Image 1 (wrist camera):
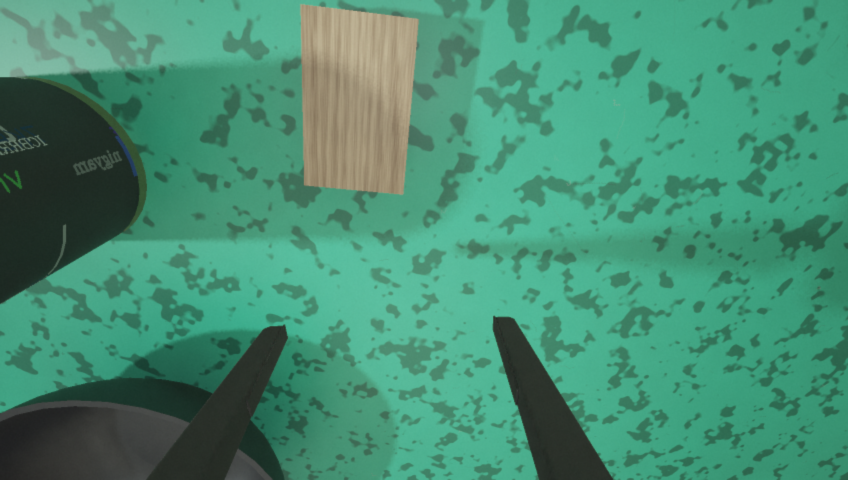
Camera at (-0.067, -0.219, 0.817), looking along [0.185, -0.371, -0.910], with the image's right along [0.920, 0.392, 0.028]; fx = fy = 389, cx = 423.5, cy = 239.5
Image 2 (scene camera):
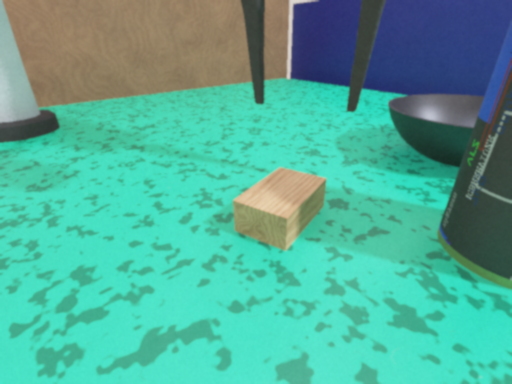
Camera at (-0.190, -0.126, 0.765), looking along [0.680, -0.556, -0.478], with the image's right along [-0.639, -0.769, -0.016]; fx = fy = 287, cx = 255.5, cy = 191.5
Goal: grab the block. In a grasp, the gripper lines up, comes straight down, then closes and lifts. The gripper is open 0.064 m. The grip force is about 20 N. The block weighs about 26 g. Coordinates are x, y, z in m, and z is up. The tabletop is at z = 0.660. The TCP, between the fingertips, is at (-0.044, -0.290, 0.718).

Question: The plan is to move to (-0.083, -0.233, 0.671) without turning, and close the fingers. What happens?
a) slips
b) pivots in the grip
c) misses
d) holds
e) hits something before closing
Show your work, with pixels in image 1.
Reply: Open fingertips: (260, 85) and (444, 79)
Their height above the table: 0.011 m
Way in: clear.
The fingers overlap it by 0.011 m from their tips.
Width at the pads: 0.036 m
Once gripped, the pads press on it about 5° from head-on.
Weight: about 26 g
Center of mass: (360, 105), 0.008 m horizontally from the middle of where it's gripped
The pads can hold that.
Answer: d

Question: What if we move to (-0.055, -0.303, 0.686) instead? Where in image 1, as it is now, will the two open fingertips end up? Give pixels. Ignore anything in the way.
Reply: (275, 294) and (438, 288)

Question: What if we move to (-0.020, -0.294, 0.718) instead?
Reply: (357, 362) and (553, 353)

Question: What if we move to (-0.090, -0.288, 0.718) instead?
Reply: (133, 276) and (357, 267)

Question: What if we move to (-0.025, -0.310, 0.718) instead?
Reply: (329, 391) and (518, 383)

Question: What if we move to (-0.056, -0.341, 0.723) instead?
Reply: (211, 441) and (398, 432)

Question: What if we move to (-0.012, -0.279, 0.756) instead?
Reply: (391, 440) and (673, 428)

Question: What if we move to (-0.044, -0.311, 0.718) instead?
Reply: (270, 377) and (465, 368)
